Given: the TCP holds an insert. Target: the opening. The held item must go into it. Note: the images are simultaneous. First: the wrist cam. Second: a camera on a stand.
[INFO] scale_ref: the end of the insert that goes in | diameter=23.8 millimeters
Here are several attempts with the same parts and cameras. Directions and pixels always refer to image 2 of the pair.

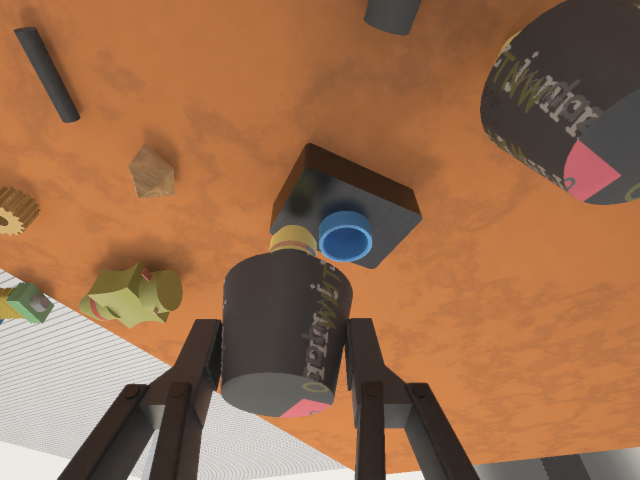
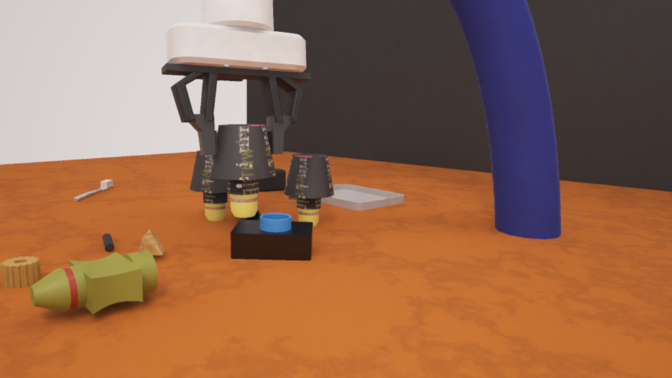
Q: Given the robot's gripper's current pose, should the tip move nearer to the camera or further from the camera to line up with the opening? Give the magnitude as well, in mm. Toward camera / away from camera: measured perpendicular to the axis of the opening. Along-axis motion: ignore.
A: 2.7 mm further
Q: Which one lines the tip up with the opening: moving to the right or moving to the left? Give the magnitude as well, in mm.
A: 28.2 mm right
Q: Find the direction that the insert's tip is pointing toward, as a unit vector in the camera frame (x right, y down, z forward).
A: [-0.01, 0.98, 0.18]

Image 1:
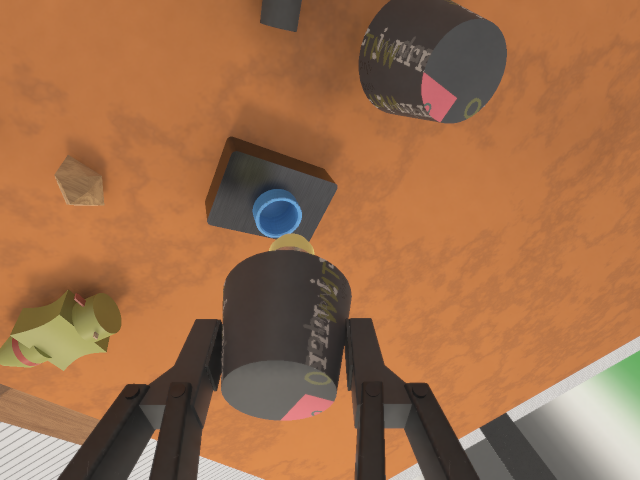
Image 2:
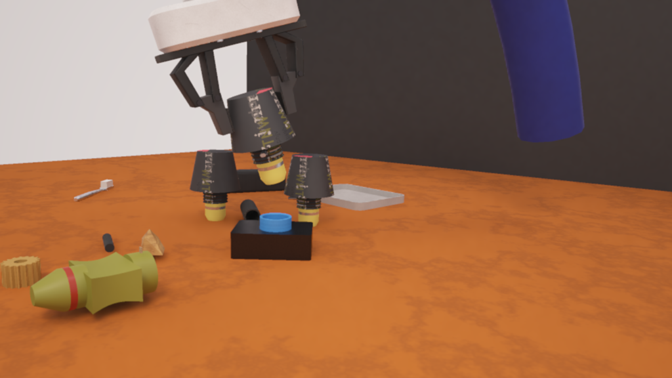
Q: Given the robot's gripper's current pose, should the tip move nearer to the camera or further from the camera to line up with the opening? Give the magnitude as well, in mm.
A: 2.1 mm nearer
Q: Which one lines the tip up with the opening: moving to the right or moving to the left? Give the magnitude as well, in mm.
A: 1.1 mm right
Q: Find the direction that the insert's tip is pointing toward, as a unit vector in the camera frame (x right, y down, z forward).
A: [0.23, 0.92, 0.32]

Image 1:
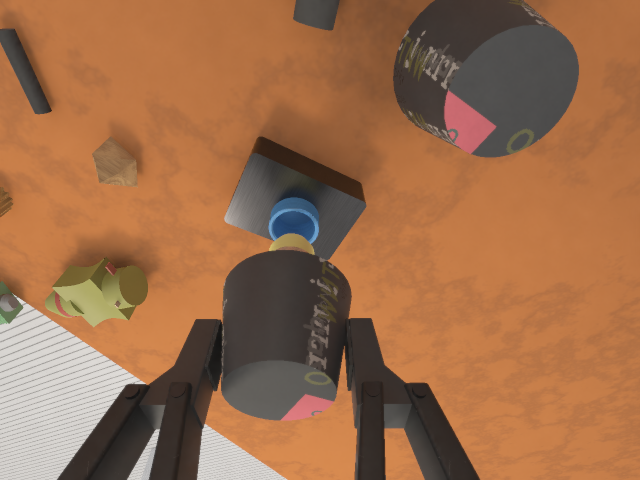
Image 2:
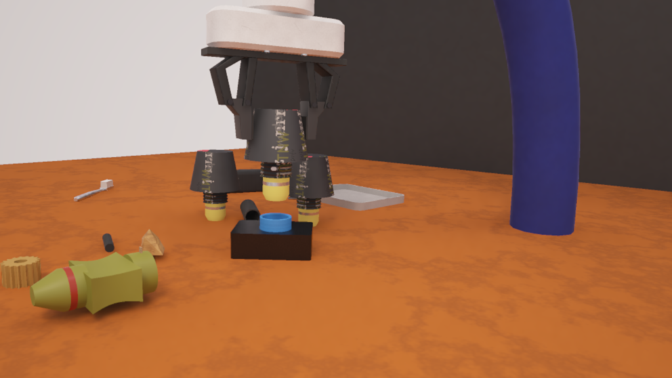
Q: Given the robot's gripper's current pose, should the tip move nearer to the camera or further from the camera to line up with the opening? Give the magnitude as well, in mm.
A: 0.0 mm
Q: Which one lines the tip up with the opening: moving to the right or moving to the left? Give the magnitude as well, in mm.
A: 0.0 mm
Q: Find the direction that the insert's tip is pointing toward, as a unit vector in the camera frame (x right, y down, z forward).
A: [-0.03, 0.99, 0.17]
